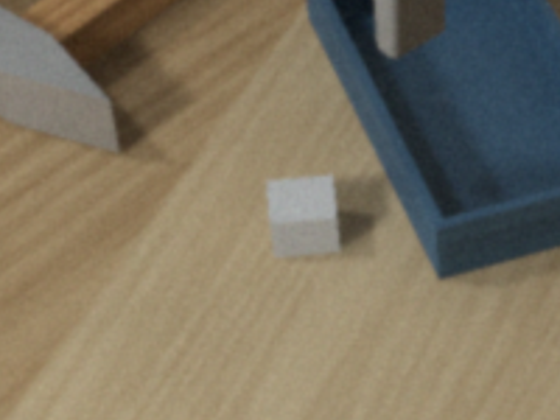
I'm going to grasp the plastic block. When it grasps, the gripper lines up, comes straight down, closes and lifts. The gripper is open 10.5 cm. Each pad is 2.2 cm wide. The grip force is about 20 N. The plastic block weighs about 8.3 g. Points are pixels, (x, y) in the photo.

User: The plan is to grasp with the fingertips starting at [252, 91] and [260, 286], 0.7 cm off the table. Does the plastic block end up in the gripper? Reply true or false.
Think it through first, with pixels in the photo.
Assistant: Way in: clear.
The fingers overlap it by 1.0 cm from their tips.
They meet a corner or a slope.
That's too steep for friction to hold.
Answer: false
